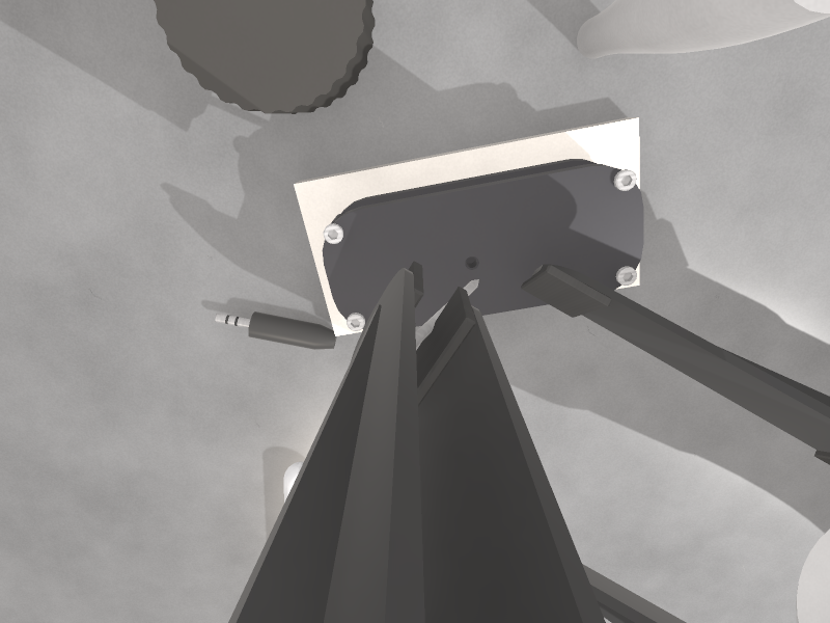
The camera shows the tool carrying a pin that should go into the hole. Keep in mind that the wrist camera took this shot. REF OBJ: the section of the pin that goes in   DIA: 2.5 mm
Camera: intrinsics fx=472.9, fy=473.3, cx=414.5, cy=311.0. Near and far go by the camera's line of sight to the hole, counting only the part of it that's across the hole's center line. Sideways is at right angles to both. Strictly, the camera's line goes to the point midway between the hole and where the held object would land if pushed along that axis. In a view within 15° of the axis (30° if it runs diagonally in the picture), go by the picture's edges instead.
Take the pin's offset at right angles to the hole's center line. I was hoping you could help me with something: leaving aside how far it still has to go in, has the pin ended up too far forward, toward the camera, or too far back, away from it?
back
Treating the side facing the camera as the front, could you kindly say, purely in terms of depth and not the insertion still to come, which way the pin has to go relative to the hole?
Toward the front
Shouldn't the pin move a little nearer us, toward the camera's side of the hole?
Yes
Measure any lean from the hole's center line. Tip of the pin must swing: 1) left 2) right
1
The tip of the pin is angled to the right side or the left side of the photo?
It is angled to the right side.
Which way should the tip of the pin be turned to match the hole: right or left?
Left
